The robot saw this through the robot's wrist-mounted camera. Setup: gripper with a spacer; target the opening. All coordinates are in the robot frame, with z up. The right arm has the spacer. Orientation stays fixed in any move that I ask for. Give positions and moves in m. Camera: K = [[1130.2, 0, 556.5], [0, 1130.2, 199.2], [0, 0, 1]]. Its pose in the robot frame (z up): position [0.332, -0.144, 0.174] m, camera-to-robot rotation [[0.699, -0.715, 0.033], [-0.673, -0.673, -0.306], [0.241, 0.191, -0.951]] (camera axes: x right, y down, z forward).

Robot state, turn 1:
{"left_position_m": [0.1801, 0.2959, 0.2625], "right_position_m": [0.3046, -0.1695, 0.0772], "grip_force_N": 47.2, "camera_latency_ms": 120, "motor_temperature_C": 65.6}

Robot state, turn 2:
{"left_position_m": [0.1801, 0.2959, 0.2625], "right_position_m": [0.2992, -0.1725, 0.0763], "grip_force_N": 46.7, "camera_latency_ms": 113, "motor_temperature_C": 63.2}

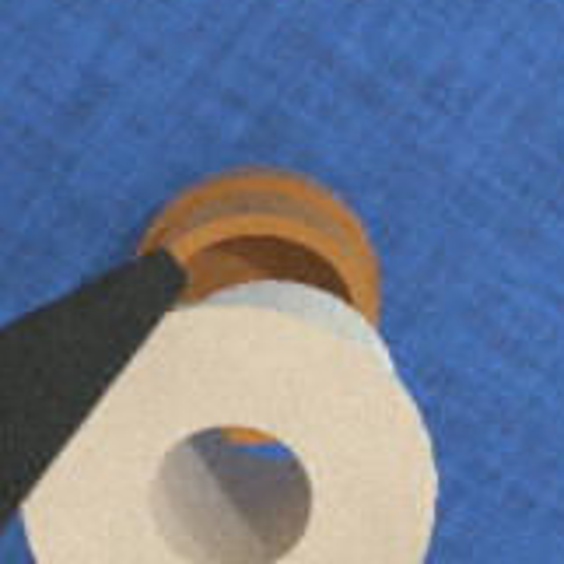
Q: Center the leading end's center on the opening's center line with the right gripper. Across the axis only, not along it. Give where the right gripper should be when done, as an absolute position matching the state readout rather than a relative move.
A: [0.2956, -0.1727, 0.0763]
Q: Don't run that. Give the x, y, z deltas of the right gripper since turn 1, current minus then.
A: [-0.0054, -0.0030, -0.0009]
